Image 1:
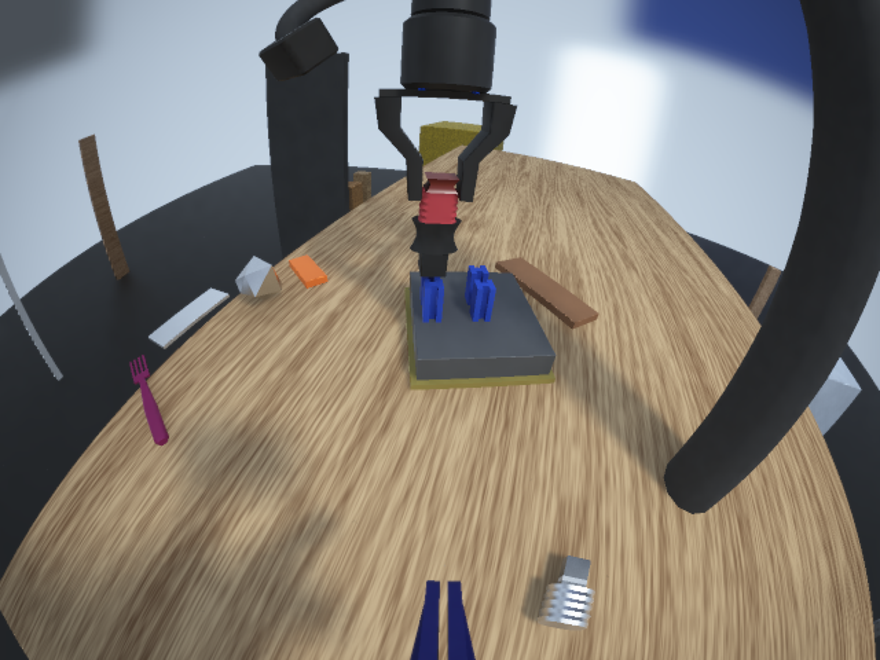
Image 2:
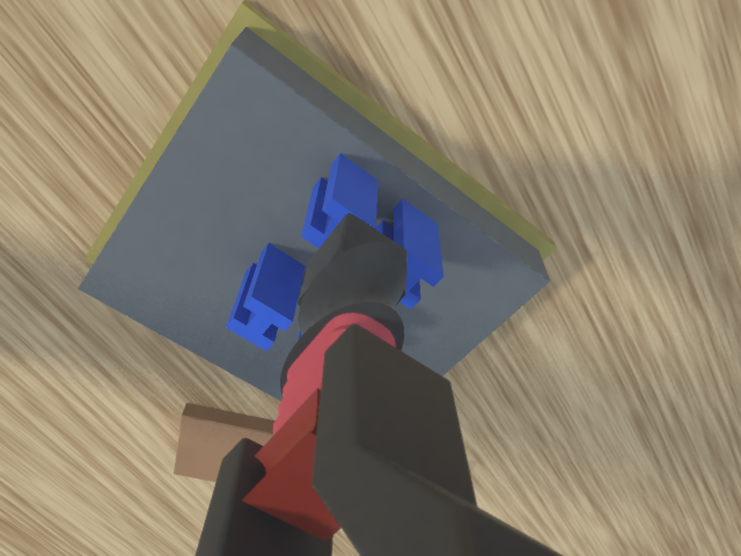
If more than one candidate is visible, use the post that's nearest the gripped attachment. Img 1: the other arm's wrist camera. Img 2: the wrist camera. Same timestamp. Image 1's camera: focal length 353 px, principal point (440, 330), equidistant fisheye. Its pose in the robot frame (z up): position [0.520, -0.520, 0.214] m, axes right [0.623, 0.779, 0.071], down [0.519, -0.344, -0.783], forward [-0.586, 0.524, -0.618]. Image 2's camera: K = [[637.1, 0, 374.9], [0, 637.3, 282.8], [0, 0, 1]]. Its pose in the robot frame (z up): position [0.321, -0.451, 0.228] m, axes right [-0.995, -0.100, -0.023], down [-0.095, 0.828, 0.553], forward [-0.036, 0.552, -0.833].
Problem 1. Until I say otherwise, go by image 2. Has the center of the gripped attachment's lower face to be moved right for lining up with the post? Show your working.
Leading end at (358, 257), post at (338, 232)
Gap along the axis ≈ 9.2 mm
Pushed straight on, it lands at (359, 241)
Its miss has a component of 22.2 px right
Scale that way ≈ 3.37 px/mm
Offset = 22.2 / 3.37 = 6.6 mm
So: No
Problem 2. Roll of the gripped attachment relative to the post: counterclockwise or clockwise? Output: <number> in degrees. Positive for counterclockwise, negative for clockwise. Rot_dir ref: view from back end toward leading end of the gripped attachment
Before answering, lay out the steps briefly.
Across its leading end, its midline runs from (327, 237) to (387, 276)
Matched to the post, that would run from (328, 236) to (386, 277)
So it's rolled about 2° counterclockwise
So: 2
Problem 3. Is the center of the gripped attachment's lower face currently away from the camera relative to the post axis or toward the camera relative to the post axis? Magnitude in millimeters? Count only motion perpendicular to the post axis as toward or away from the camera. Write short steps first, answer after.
Image 2: leading end at (358, 257), post at (338, 232)
Image 1: leading end at (431, 270), post at (433, 283)
Let g be the gap along the axis, d the offset away from image 2's camera, and s the offset to the right in image 2
s ≈ 6.6 mm
In image 2 it looks 6.0 mm out along the axis: 0.49 g + 0.87 d - 0.03 s = 6.0
In image 1 it looks 11.1 mm out along the axis: 0.86 g + 0.32 d + 0.4 s = 11.1
Solving: g = 9.1 mm, d = 2.0 mm
So: Away, 2.0 mm
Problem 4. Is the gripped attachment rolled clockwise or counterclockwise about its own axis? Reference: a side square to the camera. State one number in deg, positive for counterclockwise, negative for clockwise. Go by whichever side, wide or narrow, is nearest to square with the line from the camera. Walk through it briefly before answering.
Across its leading end, its midline runs from (327, 237) to (387, 276)
Square to the camera, that would run from (321, 250) to (394, 263)
So it's rolled about 26° clockwise
So: -26
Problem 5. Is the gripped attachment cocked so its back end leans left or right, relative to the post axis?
Left
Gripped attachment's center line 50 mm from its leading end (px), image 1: (437, 214)
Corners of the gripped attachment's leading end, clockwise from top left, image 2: (348, 210), (409, 251), (367, 299), (307, 262)
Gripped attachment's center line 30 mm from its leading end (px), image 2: (347, 319)
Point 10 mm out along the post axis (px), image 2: (335, 250)
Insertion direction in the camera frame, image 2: [0.02, -0.55, 0.83]
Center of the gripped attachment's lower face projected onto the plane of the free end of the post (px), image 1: (431, 279)
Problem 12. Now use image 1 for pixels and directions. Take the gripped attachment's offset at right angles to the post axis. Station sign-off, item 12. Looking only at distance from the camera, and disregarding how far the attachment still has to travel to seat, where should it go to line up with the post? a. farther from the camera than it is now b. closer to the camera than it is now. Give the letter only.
b
